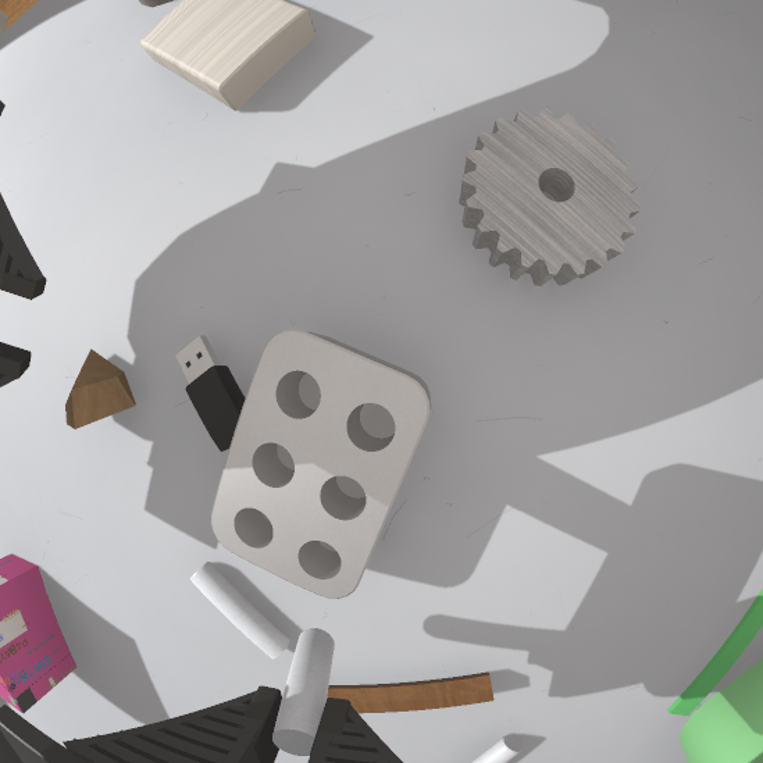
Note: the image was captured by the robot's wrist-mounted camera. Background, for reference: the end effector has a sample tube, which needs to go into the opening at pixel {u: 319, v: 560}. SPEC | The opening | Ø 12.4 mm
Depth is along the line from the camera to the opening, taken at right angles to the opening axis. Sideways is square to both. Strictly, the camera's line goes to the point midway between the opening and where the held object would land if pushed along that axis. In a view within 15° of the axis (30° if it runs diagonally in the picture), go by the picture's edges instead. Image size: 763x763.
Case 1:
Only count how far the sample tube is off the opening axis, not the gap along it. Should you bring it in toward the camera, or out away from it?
In toward the camera
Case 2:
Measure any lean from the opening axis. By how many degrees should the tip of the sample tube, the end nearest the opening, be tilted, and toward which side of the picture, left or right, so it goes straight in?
6° to the right
